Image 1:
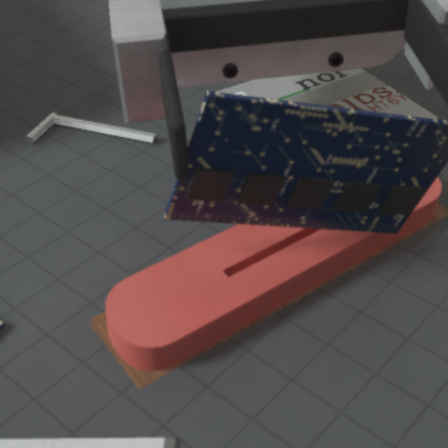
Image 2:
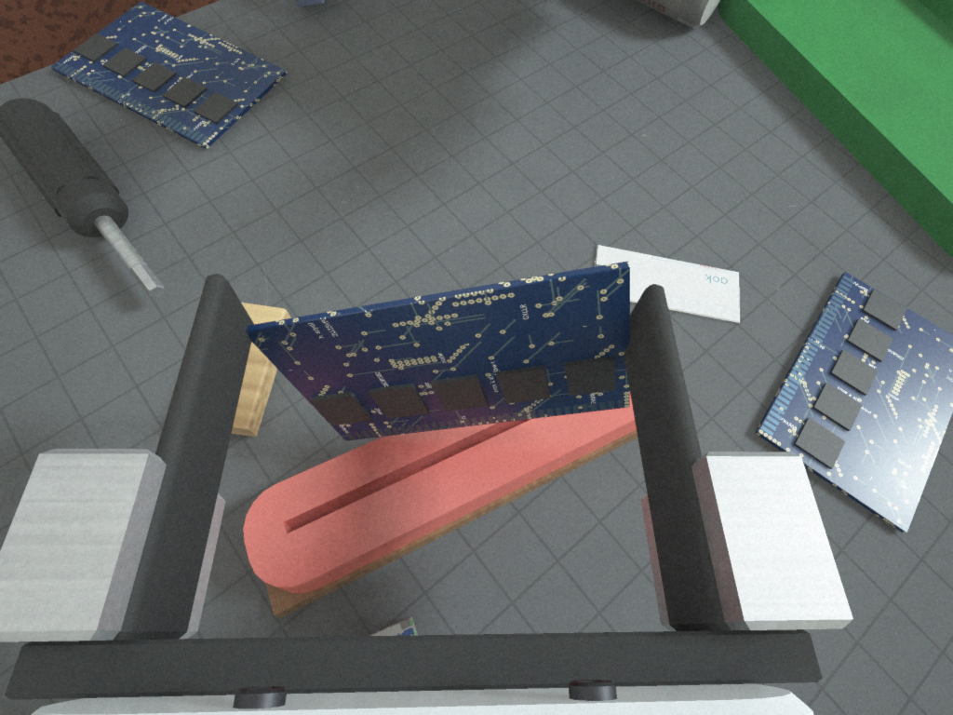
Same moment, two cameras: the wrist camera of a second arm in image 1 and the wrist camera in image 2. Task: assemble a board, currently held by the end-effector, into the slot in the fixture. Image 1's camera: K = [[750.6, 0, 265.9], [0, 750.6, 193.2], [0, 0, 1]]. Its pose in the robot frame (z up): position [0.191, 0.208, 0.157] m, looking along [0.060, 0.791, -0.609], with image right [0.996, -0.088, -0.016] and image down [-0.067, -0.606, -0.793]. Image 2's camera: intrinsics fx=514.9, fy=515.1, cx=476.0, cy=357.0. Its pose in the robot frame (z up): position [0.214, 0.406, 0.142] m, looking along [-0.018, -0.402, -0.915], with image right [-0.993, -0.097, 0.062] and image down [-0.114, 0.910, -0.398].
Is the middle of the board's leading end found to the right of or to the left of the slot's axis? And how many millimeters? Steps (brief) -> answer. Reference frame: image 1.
Leading end at (286, 225), slot at (324, 223)
Gap along the axis ≈ 8.2 mm
Pushed straight in, it lands at (284, 244)
Its miss has a component of 36.0 px to the left
Scale that way ≈ 3.4 px/mm
Offset = 36.0 / 3.4 = 10.6 mm
Answer: Left, 10.6 mm
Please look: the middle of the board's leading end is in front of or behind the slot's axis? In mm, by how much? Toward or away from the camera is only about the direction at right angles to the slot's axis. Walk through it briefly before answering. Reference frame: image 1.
Image 1: leading end at (286, 225), slot at (324, 223)
Image 2: leading end at (480, 422), slot at (425, 462)
Let g be the gap along the axis, d the offset away from image 1's camera, and s the offset to the right in image 1
s ≈ -10.6 mm
In image 1 it looks -2.5 mm out along the axis: 0.7 g + 0.71 d + 0.02 s = -2.5
In image 2 it looks 5.7 mm out along the axis: 0.34 g - 0.77 d + 0.54 s = 5.7
Solving: g = 8.1 mm, d = -11.2 mm
Answer: In front, 11.2 mm
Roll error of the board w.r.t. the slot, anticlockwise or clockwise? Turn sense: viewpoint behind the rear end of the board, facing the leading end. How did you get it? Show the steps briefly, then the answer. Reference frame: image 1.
Across its leading end, its midline runs from (169, 218) to (391, 231)
Matched to the slot, that would run from (187, 263) to (369, 193)
So it's rolled about 25° clockwise
Answer: Clockwise
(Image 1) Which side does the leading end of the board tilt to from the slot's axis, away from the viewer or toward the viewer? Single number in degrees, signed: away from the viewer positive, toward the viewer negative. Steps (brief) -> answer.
If it were straight, the board would be seen about 44° from end-on
It's seen about 44° from end-on
Its rear end leans 44 - 44 = 0°
Answer: 0
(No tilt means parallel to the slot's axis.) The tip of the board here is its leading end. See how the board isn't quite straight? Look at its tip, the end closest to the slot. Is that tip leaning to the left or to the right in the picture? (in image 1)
Left
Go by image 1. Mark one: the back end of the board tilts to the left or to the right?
right
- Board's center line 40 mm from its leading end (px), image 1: (340, 125)
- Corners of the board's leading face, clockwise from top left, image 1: (169, 215), (391, 229), (392, 234), (169, 220)
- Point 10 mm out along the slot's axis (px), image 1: (328, 199)
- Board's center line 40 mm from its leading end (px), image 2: (431, 317)
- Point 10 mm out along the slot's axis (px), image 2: (422, 447)
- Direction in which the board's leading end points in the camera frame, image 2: [0.23, 0.58, 0.78]
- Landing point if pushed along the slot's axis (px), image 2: (480, 435)
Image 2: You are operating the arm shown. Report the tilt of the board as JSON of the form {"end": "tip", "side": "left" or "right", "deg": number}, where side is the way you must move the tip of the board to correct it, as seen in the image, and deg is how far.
{"end": "tip", "side": "left", "deg": 12}
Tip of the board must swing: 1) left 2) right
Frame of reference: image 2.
1
